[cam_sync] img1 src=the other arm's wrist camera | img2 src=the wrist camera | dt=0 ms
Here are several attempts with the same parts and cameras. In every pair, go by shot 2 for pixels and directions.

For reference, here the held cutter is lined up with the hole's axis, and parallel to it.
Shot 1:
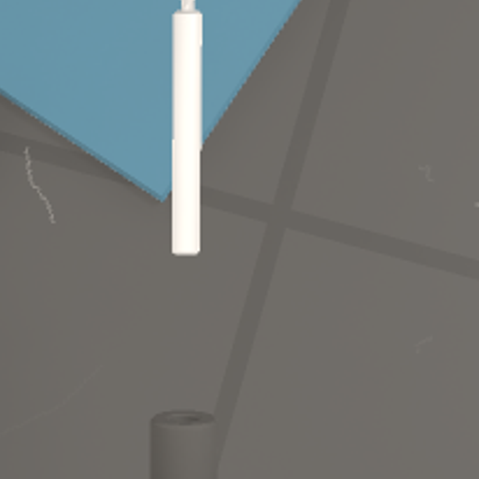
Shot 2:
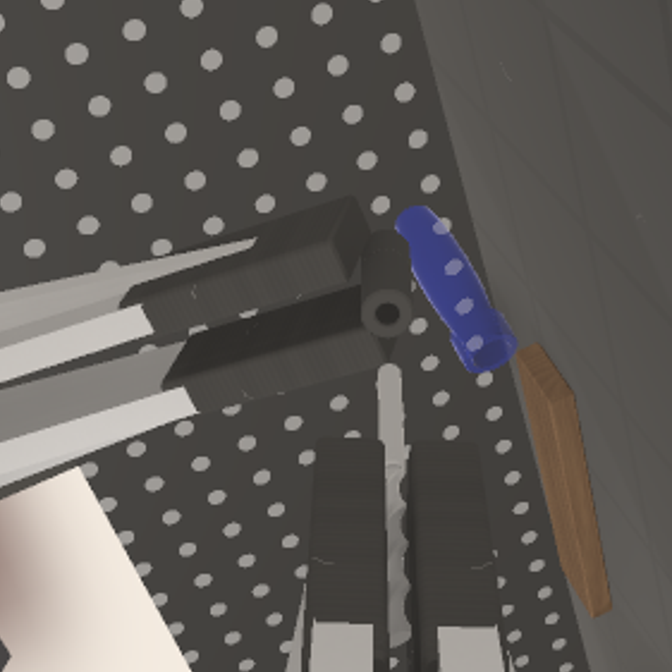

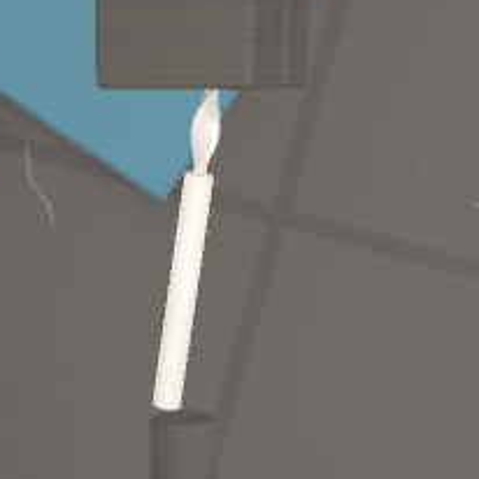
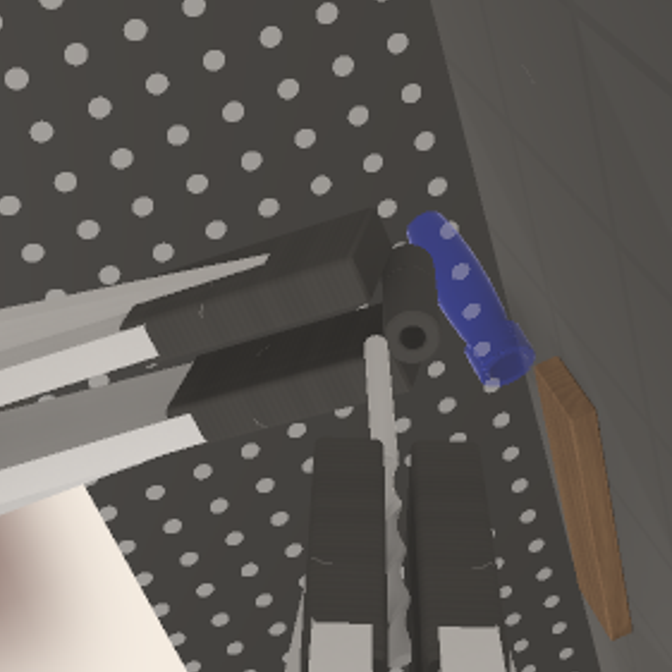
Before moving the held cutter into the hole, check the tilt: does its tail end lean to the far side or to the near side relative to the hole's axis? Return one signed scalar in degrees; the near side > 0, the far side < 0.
-7
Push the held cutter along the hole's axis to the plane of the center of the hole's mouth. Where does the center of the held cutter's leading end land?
(375, 336)
